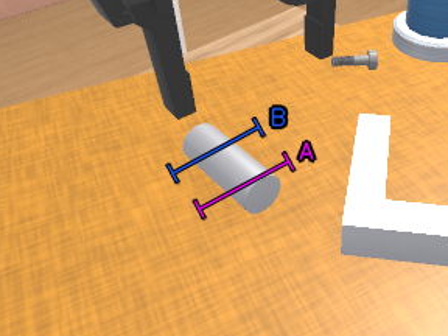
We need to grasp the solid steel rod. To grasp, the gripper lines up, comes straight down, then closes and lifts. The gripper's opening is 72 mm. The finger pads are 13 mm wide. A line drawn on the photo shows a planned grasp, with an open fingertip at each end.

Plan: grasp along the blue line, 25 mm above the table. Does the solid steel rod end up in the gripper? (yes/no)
no
